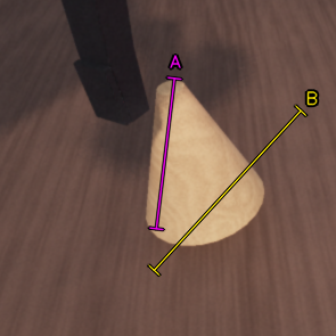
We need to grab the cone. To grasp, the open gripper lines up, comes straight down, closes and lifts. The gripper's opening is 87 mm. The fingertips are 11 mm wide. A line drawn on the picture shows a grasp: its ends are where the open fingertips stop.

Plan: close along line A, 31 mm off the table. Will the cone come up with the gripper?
Yes.
